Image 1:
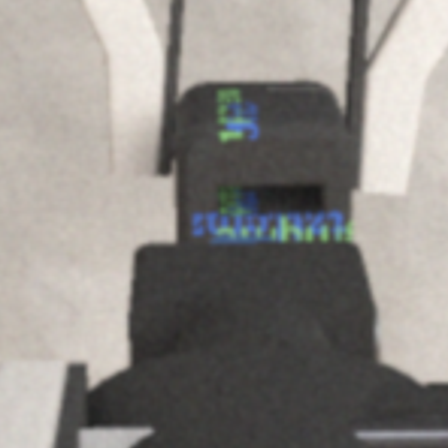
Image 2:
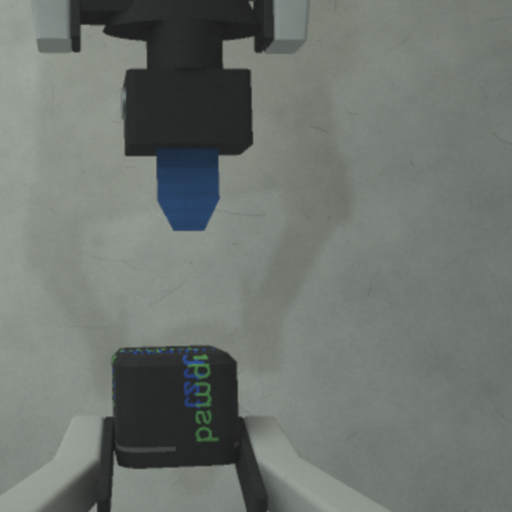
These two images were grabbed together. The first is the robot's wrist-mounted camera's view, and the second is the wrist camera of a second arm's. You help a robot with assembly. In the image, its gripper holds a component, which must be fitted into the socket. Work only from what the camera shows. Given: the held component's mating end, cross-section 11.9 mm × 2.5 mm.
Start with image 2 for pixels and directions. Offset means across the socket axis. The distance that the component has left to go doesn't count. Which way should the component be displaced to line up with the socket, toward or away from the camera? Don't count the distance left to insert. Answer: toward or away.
away

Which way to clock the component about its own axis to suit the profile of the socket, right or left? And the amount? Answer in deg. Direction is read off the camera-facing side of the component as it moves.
0 degrees

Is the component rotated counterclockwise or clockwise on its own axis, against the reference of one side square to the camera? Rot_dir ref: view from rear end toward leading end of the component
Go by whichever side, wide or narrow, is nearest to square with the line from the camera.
Counterclockwise

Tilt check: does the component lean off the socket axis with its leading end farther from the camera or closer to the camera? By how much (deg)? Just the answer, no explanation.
0 degrees
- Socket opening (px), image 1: (270, 202)
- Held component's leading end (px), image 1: (243, 241)
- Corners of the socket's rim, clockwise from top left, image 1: (217, 187), (322, 186), (322, 216), (217, 218)
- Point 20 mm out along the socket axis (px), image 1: (277, 263)
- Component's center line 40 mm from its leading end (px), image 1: (256, 413)
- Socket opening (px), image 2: (168, 351)
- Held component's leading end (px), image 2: (189, 230)
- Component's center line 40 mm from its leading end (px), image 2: (183, 29)
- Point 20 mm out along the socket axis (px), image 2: (165, 251)
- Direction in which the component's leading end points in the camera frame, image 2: [0.02, 1.00, -0.05]
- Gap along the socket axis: 23.6 mm
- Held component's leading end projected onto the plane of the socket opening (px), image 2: (192, 352)
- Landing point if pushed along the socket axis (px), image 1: (238, 170)
